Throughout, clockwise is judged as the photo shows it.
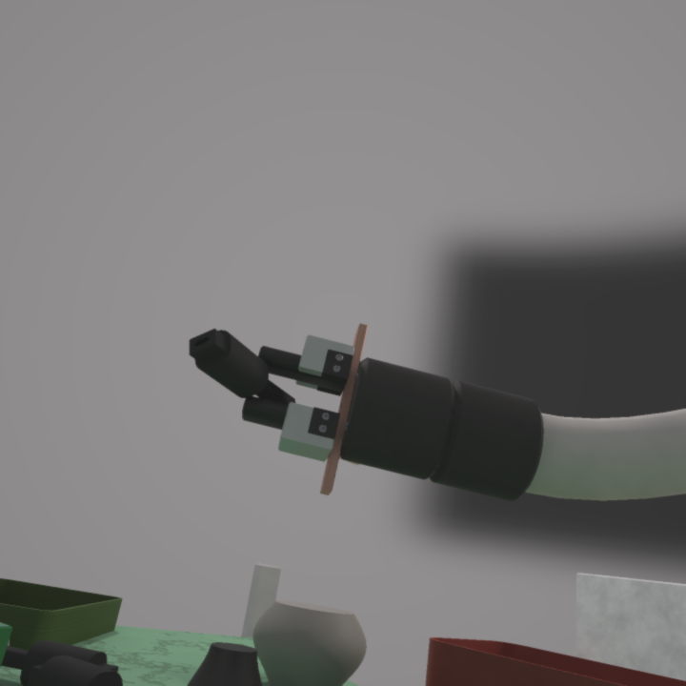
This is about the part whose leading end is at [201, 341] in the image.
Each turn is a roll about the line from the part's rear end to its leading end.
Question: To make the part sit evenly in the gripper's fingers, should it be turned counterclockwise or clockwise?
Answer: Clockwise

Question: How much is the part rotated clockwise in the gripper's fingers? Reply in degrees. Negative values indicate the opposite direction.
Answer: -21.7
